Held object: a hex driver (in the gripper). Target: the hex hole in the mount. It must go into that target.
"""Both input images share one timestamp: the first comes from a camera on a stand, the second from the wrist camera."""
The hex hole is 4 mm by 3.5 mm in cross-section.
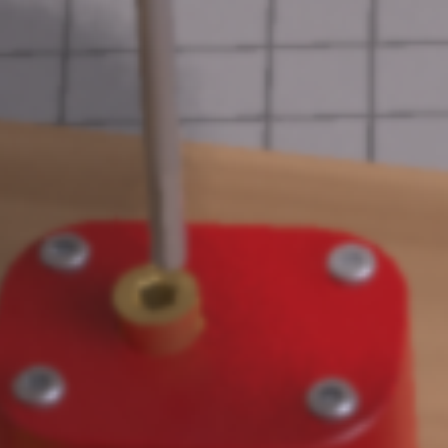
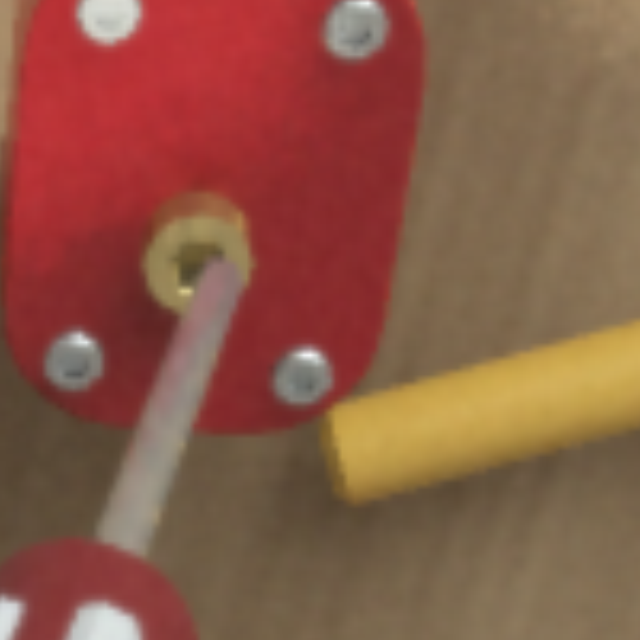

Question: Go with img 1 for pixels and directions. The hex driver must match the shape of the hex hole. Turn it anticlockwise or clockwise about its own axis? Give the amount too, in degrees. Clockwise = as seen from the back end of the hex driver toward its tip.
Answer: Hard to tell from this view: somewhere between 26 degrees clockwise and 7 degrees anticlockwise. I'd look again from closer, or from another side.
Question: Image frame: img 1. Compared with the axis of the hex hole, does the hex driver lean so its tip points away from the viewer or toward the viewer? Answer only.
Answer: Toward
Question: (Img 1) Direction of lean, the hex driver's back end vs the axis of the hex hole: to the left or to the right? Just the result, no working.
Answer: Right
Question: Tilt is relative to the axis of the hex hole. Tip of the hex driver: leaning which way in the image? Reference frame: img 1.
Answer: Left
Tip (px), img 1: [168, 262]
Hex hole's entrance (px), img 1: [156, 294]
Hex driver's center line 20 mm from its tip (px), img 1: [157, 65]
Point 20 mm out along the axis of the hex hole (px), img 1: [139, 129]
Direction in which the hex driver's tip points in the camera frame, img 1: [0.04, 0.82, 0.57]
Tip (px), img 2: [220, 277]
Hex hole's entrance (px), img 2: [198, 265]
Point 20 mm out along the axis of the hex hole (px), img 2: [212, 400]
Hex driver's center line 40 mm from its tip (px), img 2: [111, 567]
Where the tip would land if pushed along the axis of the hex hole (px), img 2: [216, 244]
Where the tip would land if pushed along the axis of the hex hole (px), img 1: [173, 304]
